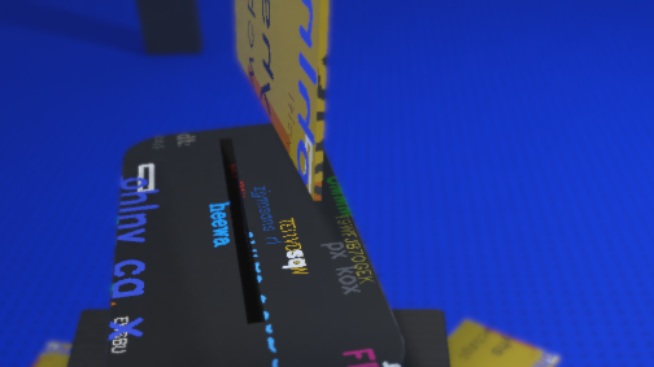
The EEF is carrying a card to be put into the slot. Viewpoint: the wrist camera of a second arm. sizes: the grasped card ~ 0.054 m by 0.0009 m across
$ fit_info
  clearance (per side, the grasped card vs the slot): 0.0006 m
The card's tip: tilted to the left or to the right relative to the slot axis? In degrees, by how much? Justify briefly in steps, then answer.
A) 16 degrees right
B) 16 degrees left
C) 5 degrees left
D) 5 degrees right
Tip at [271, 116]
10 mm back along its center line: [270, 43]
If it were straight, that would be at [263, 43]
The difference has a component of 6.8 px to the right
At about 7.4 px/mm, that's 6.8 / 7.4 = 0.9 mm
Its tail end leans asin(0.9 / 10) = 5° that way, so its tip points to the left
=> C

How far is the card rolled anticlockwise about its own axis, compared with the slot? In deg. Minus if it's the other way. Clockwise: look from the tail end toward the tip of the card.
5

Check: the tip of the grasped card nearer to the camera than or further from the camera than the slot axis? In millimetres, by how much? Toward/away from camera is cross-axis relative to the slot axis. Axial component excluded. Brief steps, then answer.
Tip at [271, 116], slot at [238, 213]
Gap along the axis ≈ 11.1 mm
Pushed straight in, it lands at [278, 187]
Its miss has a component of 21.2 px further from the camera
Scale that way ≈ 3.1 px/mm
Offset = 21.2 / 3.1 = 6.8 mm
=> further, 6.8 mm

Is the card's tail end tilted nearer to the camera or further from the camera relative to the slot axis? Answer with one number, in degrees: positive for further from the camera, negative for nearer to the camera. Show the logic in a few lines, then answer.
If it were straight, the card would be seen about 69° from end-on
It's seen about 69° from end-on
Its tail end leans 69 - 69 = 0°
=> 0

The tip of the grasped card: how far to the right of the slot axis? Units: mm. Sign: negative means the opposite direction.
6.4
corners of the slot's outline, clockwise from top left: [219, 139], [231, 138], [265, 320], [247, 323]
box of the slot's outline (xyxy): [219, 138, 265, 323]
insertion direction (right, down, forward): [0.04, 0.76, 0.65]
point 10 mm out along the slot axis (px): [228, 147]
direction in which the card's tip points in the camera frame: [-0.05, 0.77, 0.64]
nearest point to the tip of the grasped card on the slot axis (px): [227, 139]
